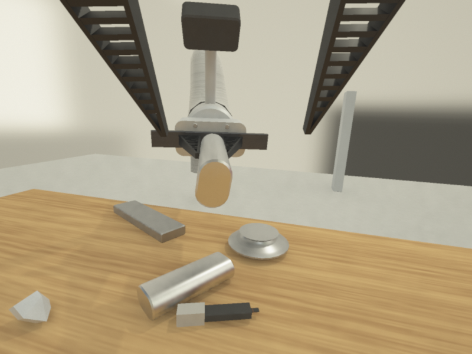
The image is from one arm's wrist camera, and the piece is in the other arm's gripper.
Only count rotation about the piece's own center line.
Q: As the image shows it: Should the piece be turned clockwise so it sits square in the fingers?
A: no
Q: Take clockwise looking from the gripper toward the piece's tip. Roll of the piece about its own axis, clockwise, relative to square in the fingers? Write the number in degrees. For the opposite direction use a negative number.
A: -8
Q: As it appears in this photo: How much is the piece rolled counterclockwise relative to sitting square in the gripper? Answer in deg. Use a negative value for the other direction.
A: -8
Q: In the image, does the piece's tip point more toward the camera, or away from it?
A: toward
